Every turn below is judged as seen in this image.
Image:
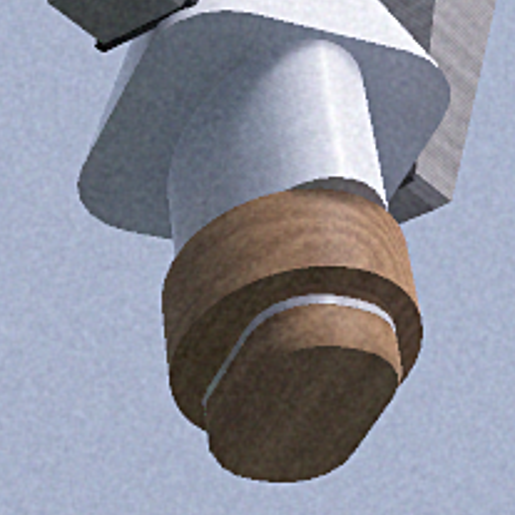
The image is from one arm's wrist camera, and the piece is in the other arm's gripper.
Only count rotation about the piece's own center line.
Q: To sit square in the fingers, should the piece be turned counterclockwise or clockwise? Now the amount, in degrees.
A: Clockwise, 28°

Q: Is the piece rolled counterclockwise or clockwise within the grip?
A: Counterclockwise
